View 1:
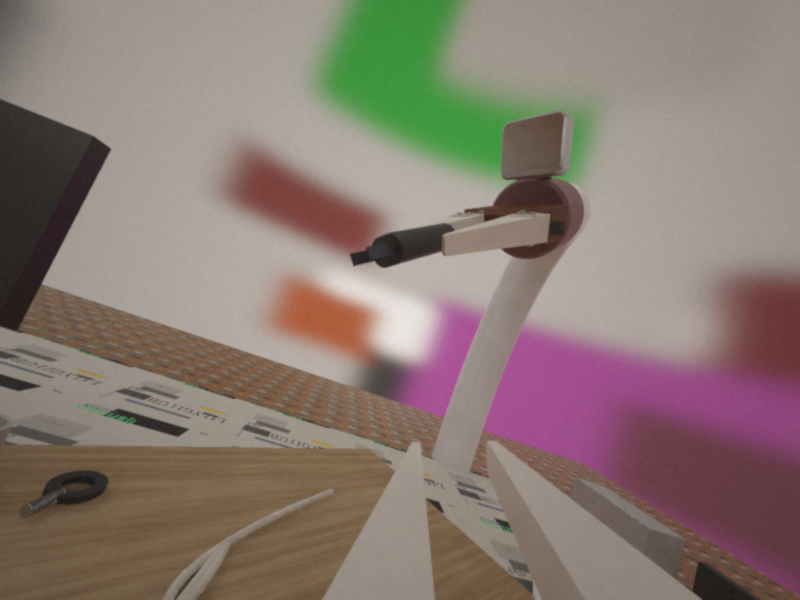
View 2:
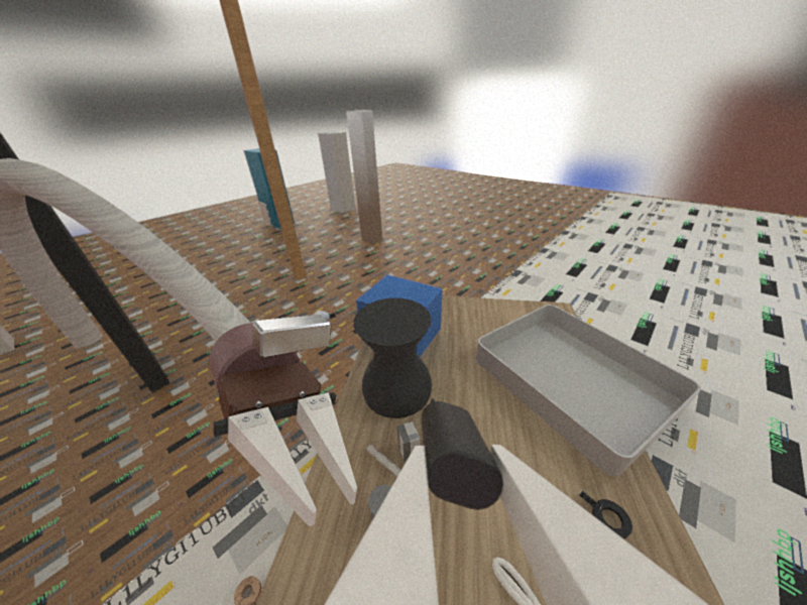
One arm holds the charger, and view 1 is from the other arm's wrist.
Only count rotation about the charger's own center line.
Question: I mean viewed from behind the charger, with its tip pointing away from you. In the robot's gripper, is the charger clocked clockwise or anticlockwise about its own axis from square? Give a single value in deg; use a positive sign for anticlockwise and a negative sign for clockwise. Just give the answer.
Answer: -18.4
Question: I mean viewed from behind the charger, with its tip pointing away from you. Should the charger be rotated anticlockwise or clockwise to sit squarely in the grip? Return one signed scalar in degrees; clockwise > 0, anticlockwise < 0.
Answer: -18.4
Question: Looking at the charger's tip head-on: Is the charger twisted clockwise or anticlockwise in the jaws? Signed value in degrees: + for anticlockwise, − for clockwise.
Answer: 18.4
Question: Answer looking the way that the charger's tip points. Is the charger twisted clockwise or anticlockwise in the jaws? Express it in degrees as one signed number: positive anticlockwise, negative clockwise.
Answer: -18.4
